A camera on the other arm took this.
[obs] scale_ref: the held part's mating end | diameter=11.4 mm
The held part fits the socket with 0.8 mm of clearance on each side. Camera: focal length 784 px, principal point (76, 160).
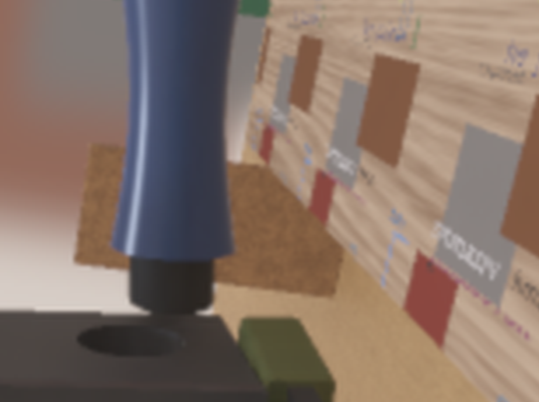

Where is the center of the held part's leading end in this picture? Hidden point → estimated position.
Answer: (170, 303)
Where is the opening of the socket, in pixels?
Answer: (130, 339)
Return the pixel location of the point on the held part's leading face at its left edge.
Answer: (129, 301)
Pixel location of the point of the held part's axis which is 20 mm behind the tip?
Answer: (175, 153)
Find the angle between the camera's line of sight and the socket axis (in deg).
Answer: 73
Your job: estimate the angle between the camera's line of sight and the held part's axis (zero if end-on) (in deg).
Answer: 75
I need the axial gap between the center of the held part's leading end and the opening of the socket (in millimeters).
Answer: 1.8
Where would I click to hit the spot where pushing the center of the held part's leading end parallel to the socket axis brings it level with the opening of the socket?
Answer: (170, 316)
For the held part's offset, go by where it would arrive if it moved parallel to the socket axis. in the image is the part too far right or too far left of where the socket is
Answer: too far right
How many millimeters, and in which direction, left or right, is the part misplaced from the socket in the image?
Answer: 4.9 mm, right
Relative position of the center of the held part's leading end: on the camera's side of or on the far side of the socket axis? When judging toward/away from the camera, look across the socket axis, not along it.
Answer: Far side
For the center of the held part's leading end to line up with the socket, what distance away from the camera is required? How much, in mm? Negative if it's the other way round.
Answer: -11.2
